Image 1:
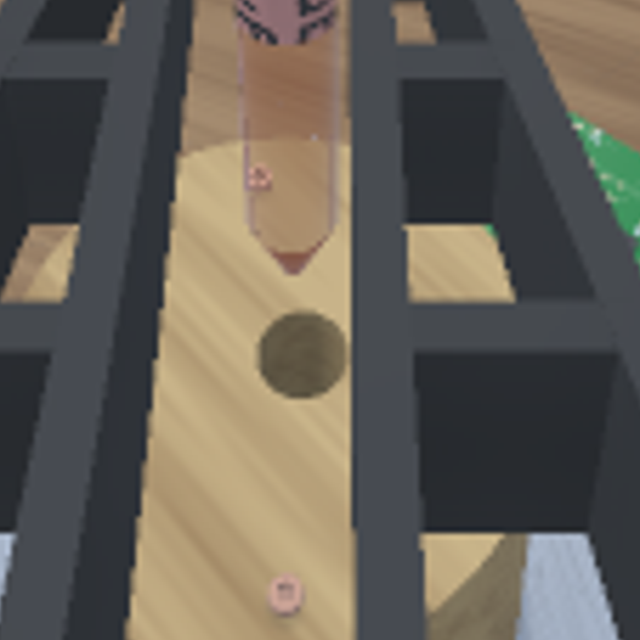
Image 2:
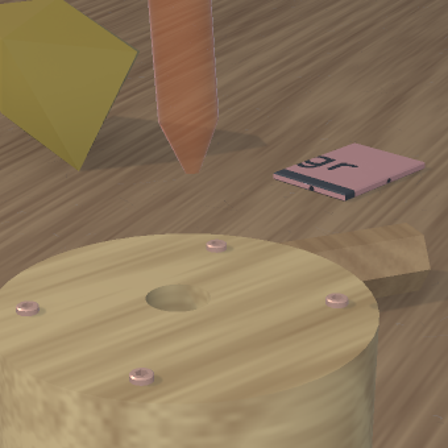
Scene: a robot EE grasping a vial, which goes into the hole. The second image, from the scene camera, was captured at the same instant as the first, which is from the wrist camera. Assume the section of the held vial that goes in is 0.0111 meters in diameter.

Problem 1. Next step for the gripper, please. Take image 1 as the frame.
Tilt the vial's rear end 3.4 degrees toward the viewer, pivoting on its leading end. Shift the vial 3.0 mm away from the viewer. Then push it straight in.
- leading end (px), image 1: (293, 265)
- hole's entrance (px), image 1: (302, 354)
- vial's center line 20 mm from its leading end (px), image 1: (290, 157)
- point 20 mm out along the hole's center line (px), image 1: (296, 270)
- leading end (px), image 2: (192, 171)
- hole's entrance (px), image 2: (178, 297)
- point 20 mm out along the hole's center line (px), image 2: (176, 200)
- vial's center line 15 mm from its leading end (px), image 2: (186, 92)
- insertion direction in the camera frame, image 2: [0.00, 0.90, 0.44]
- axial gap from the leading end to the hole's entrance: 25.7 mm
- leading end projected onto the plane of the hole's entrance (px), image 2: (193, 298)
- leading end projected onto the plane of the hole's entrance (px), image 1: (301, 375)
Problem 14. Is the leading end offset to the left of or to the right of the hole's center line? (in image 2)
right
